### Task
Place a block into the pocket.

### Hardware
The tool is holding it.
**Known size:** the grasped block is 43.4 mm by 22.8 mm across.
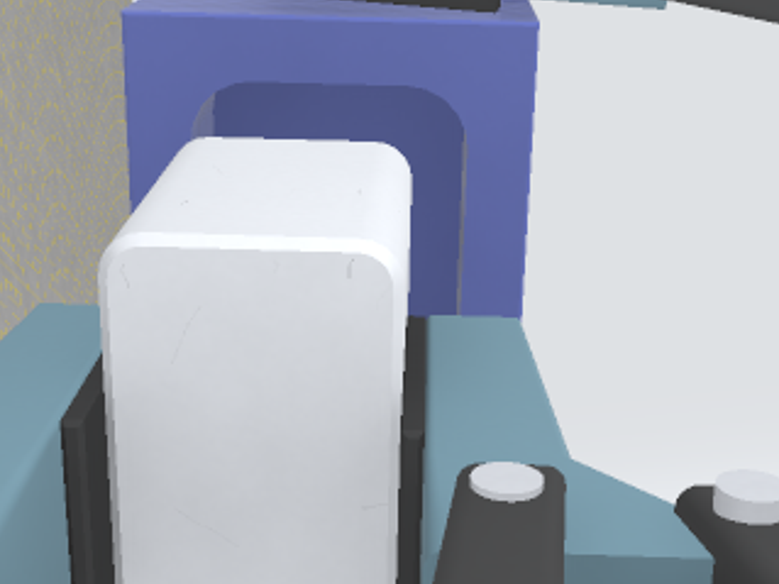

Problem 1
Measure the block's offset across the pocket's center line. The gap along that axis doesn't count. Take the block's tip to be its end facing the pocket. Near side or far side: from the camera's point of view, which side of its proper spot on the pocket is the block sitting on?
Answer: Far side
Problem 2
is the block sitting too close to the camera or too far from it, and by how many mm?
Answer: too far from the camera, 0.6 mm
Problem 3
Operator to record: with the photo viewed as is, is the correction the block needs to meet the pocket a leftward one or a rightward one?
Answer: Rightward
